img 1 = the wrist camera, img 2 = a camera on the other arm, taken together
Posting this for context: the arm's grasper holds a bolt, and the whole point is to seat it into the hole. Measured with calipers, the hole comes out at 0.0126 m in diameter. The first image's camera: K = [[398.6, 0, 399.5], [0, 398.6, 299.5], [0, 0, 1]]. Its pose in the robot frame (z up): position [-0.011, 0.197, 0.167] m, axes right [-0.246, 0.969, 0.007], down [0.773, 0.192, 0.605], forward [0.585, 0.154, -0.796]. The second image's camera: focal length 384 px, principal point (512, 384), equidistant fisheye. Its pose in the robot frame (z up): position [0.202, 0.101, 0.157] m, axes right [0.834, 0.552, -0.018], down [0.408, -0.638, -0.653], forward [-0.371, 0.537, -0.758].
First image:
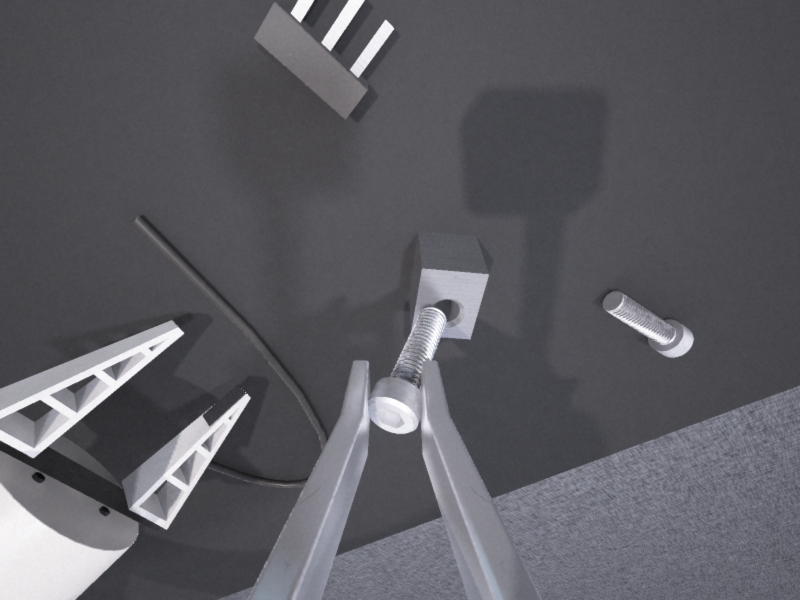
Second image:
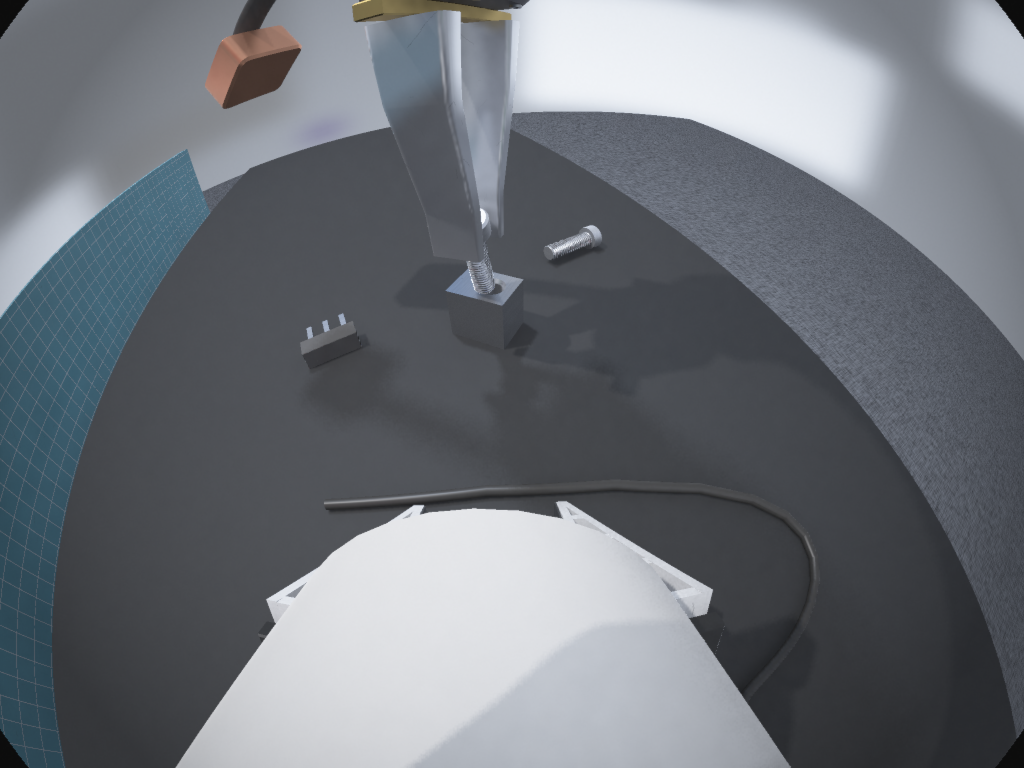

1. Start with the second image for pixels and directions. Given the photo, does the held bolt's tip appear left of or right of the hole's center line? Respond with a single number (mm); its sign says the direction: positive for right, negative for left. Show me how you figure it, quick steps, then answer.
Leading end at (484, 285), hole at (491, 286)
Gap along the axis ≈ 4.1 mm
Pushed straight in, it lands at (485, 291)
Its miss has a component of 6.7 px left
Scale that way ≈ 1.78 px/mm
Offset = 6.7 / 1.78 = 3.8 mm
Answer: -3.8
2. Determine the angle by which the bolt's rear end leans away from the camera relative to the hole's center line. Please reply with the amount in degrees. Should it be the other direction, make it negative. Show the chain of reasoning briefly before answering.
Leading end at (484, 285)
10 mm back along its center line: (481, 274)
If it were straight, that would be at (483, 270)
The difference has a component of 3.3 px closer to the camera
At about 1.0 px/mm, that's 3.3 / 1.0 = 3.3 mm
Its rear end leans asin(3.3 / 10) = 19° that way, so its leading end points farther from the camera
Answer: -19
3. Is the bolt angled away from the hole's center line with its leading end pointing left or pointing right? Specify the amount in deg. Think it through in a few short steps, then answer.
Leading end at (484, 285)
10 mm back along its center line: (481, 274)
If it were straight, that would be at (483, 270)
The difference has a component of 1.8 px left
At about 1.88 px/mm, that's 1.8 / 1.88 = 1.0 mm
Its rear end leans asin(1.0 / 10) = 6° that way, so its leading end points right
Answer: right, 6°
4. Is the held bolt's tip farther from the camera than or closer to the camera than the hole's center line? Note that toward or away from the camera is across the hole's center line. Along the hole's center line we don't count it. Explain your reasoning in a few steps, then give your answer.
The second image: leading end at (484, 285), hole at (491, 286)
The first image: leading end at (433, 317), hole at (446, 313)
Let g be the gap along the axis, d the offset away from the second image's camera, and s the offset to the right in the second image
s ≈ -3.7 mm
In the second image it looks 0.6 mm out along the axis: 0.82 g + 0.57 d + 0.01 s = 0.6
In the first image it looks -5.5 mm across the axis (right is positive): 0.97 d + 0.23 s = -5.5
Solving: g = 4.1 mm, d = -4.8 mm
Answer: closer
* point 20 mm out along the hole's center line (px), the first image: (451, 345)
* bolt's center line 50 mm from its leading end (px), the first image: (392, 412)
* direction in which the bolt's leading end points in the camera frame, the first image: [0.33, -0.61, 0.72]
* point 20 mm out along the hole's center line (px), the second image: (489, 256)
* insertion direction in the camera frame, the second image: [0.02, 0.65, 0.76]
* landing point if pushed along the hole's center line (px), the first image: (432, 311)
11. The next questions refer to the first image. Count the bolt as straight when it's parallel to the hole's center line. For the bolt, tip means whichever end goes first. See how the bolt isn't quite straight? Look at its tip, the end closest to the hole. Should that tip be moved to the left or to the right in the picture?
Left
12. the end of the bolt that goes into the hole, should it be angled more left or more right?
left
